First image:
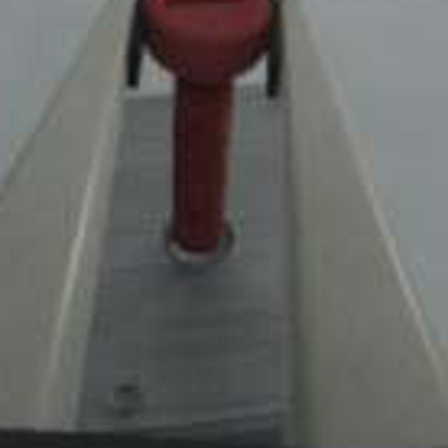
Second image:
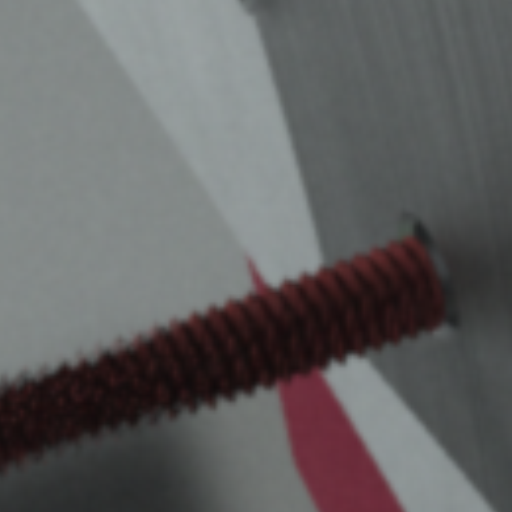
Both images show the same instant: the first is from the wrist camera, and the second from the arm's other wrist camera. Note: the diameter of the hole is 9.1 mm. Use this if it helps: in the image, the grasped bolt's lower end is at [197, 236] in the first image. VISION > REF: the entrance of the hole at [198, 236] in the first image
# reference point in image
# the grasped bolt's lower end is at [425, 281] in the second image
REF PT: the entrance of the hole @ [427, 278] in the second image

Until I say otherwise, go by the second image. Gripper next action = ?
It's lined up and straight, so guide it straight in.
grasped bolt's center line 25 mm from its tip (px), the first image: [201, 141]
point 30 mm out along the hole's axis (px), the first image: [195, 119]
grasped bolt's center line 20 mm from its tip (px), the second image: [188, 365]
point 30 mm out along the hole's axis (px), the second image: [69, 412]
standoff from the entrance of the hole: 0 mm
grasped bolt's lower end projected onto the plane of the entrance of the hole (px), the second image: [428, 280]
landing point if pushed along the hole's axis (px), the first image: [197, 237]
